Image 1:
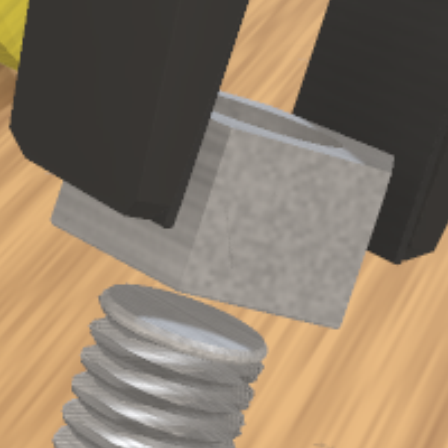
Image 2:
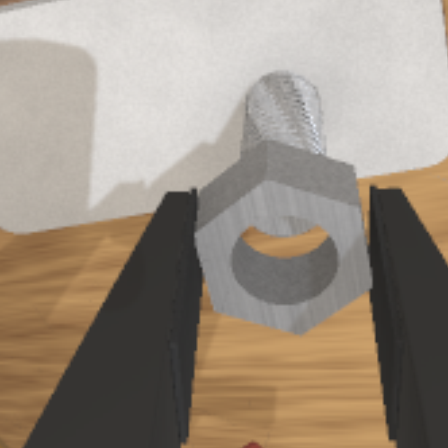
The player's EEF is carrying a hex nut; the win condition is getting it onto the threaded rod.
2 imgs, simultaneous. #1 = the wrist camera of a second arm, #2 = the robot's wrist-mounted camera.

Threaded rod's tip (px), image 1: [186, 316]
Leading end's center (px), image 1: [204, 262]
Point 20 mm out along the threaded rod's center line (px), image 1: [258, 100]
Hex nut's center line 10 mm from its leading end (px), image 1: [239, 154]
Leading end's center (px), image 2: [284, 215]
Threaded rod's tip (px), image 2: [284, 200]
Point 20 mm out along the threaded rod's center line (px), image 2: [285, 266]
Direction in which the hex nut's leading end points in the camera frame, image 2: [-0.01, -0.51, 0.86]
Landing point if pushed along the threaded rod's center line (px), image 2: [284, 200]
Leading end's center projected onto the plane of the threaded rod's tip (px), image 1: [186, 315]
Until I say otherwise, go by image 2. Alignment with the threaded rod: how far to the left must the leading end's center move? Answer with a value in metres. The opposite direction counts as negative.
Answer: 0.000
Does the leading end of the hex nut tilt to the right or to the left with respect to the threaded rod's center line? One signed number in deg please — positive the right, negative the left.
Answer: 0
